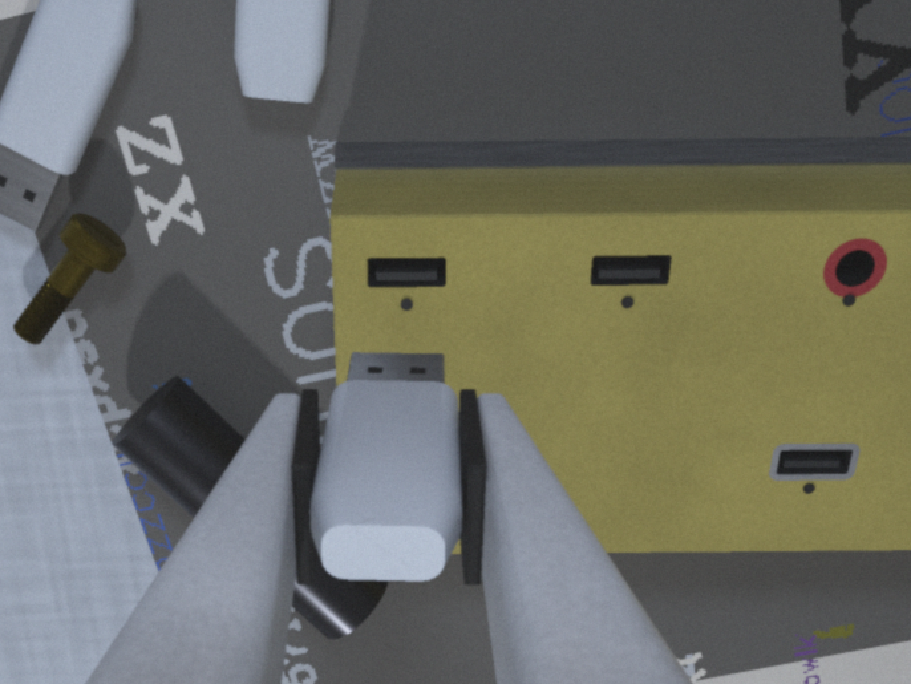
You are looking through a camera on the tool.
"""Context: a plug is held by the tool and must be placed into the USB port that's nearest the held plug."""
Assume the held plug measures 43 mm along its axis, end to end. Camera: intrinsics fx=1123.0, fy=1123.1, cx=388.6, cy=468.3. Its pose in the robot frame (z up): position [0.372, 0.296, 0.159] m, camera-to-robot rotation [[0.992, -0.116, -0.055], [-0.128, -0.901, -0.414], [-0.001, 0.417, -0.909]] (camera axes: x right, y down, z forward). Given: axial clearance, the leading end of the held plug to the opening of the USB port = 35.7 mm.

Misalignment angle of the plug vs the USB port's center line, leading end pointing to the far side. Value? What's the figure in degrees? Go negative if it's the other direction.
1.6

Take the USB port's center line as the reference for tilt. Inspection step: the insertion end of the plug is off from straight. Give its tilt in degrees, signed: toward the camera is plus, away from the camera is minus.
-1.6°

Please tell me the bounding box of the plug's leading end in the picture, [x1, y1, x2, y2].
[351, 351, 444, 384]

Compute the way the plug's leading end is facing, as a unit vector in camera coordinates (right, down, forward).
[0.04, -0.49, 0.87]

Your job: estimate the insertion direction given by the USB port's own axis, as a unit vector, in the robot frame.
[0.01, 0.10, -0.99]

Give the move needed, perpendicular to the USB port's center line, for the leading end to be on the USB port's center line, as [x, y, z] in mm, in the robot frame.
[1.5, -0.7, -0.1]

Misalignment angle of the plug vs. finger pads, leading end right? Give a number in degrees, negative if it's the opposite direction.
2.2

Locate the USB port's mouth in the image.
(406, 272)

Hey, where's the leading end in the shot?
(397, 368)

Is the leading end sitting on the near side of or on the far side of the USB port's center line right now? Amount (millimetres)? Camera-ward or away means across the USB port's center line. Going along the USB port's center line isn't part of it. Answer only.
Near side, 0.5 mm

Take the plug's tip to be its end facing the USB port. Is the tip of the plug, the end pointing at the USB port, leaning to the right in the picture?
Yes

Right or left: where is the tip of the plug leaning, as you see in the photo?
right
